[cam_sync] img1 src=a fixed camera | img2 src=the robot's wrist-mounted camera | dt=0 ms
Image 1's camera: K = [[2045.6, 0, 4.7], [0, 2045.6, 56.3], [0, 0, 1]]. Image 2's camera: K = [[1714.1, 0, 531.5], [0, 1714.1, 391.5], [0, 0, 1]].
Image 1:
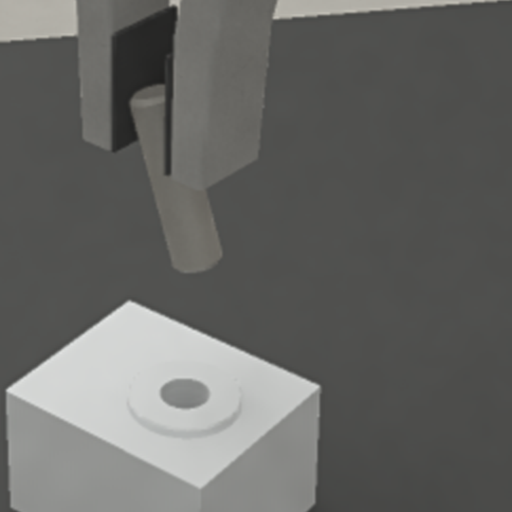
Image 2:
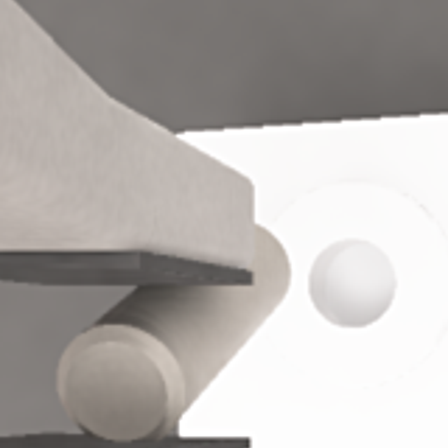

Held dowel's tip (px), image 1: (198,264)
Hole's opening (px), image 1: (184,393)
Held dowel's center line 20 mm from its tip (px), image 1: (174,170)
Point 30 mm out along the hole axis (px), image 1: (185,268)
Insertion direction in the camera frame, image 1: [0.03, 0.89, 0.46]
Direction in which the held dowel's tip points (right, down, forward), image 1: [0.26, 0.93, 0.25]
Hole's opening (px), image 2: (352,283)
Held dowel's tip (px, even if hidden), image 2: (243,267)
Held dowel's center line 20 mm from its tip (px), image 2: (181,328)
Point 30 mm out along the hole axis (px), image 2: (280,268)
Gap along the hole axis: 29.3 mm
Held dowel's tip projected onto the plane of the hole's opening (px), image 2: (318,282)
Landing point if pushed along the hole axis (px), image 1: (197,385)
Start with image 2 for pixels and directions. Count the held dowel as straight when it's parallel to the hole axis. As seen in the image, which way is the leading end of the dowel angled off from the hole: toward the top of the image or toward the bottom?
top
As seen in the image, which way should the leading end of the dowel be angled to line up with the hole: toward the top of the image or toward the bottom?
bottom
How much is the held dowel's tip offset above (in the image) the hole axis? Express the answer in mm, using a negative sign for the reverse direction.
0.2
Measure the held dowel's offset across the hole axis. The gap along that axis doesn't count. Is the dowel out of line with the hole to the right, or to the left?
left
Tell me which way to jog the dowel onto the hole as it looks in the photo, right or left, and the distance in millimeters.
Right, 3.8 millimeters
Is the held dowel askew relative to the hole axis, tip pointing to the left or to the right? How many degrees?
1° left
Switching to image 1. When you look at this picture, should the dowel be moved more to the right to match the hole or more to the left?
left
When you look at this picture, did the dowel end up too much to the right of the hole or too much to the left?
right
